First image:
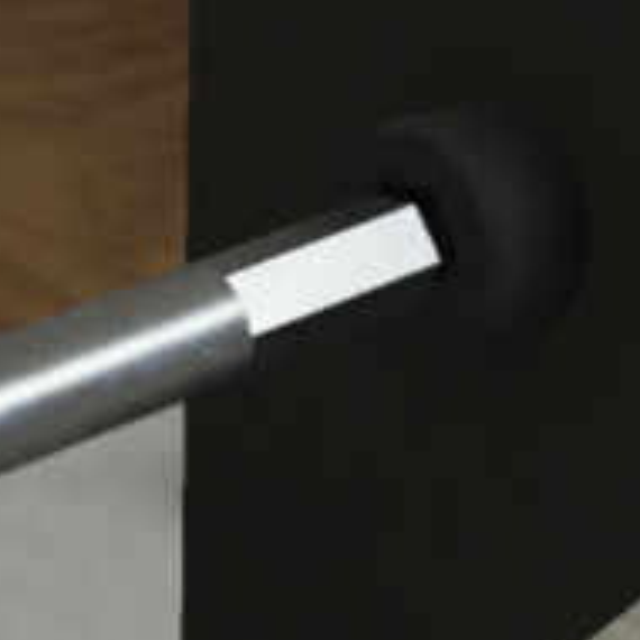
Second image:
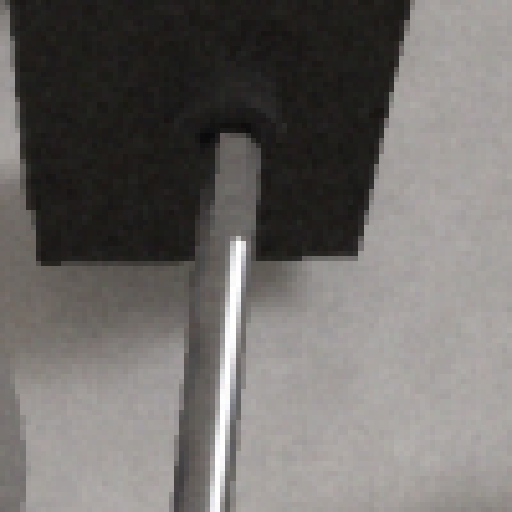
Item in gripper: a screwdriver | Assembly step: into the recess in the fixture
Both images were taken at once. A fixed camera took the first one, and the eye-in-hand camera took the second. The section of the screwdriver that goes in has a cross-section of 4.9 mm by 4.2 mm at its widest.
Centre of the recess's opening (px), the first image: (402, 243)
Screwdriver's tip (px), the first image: (404, 247)
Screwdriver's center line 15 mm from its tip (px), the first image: (111, 362)
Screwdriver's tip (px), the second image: (233, 144)
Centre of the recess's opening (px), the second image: (226, 139)
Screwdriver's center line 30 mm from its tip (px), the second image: (204, 474)
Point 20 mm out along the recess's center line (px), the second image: (240, 336)
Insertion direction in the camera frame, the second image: [-0.04, -0.90, 0.43]
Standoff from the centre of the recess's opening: 1 mm
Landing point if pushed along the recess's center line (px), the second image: (233, 139)
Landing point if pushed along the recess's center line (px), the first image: (413, 245)

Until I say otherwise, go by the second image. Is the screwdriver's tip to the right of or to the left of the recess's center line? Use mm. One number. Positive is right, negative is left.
1

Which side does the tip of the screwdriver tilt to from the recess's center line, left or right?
Right

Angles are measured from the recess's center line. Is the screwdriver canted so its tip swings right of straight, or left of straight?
Right

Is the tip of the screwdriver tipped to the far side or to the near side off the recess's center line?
Near side

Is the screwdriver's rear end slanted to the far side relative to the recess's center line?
Yes
